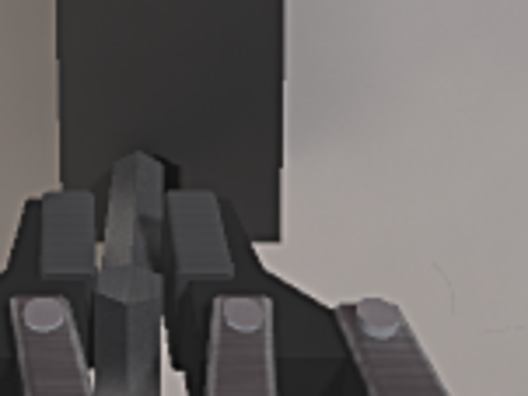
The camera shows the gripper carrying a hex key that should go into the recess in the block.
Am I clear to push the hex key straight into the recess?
Not yet. Tilt the hex key's back end 3° to the right, pivoting on its tip. Shift the hex key 3.2 mm to the right and 3.3 mm further from the camera. Then push it straight in.
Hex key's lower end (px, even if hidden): [138, 174]
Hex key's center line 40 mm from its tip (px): [129, 304]
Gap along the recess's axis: 3.6 mm
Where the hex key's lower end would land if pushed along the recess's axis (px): [137, 166]
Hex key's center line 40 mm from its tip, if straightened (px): [146, 305]
